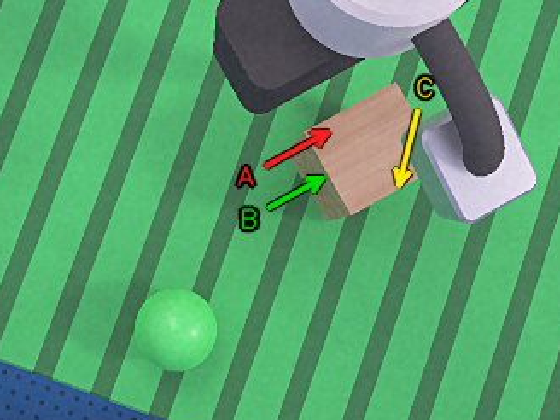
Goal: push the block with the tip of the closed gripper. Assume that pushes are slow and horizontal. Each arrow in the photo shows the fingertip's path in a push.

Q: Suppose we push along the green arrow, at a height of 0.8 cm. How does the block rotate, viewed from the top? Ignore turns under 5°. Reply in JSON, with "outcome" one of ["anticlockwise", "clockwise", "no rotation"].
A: {"outcome": "no rotation"}
